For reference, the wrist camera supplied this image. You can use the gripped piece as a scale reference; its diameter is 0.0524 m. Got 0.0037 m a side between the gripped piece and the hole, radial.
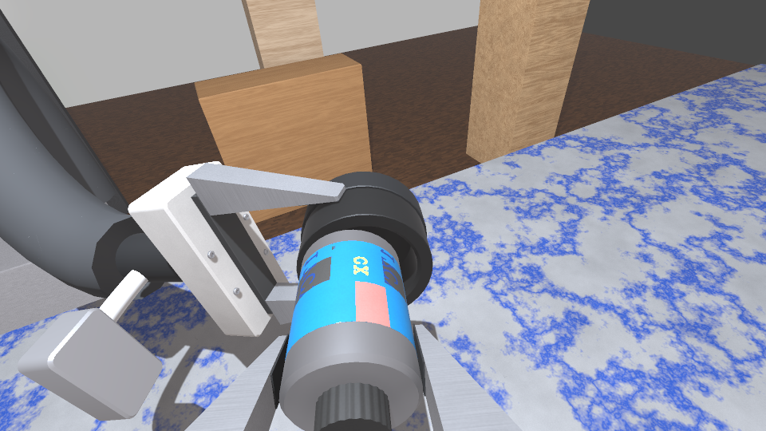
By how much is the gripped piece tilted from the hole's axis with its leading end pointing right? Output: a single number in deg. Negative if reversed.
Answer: -1
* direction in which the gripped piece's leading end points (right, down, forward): [-0.08, -0.53, 0.85]
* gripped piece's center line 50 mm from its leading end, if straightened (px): [349, 345]

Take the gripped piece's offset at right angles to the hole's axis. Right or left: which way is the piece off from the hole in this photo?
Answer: It's off to the left.
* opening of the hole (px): [365, 271]
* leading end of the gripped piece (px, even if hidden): [351, 267]
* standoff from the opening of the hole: 4.1 mm

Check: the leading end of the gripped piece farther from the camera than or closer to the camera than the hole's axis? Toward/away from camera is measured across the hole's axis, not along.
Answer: closer

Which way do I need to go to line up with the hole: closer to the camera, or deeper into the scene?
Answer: Deeper into the scene.
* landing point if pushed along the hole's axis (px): [351, 262]
